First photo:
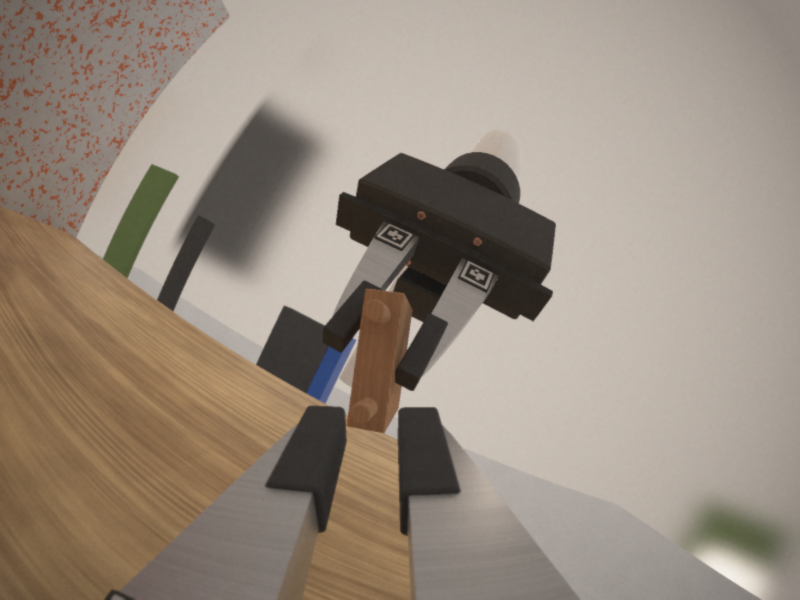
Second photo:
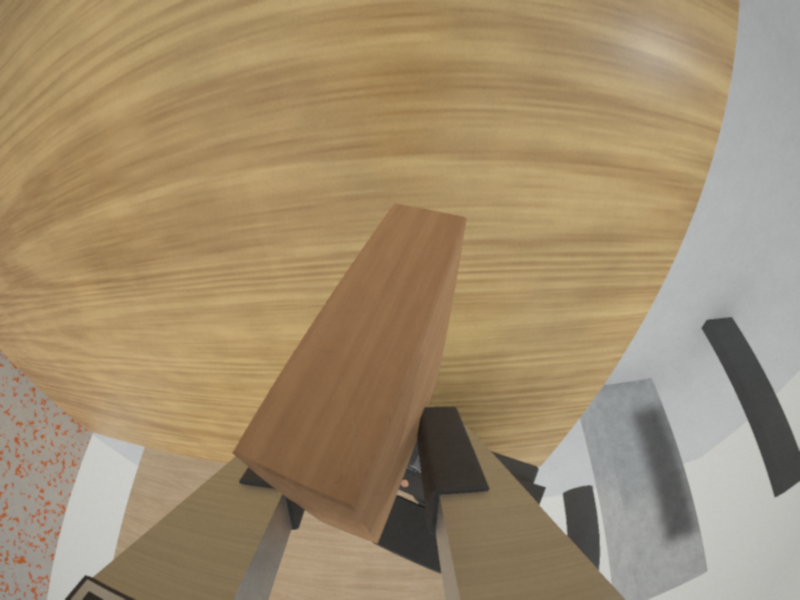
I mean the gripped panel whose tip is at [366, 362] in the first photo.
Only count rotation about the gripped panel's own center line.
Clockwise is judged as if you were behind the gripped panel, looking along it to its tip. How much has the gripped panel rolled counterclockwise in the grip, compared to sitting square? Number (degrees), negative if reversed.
-20
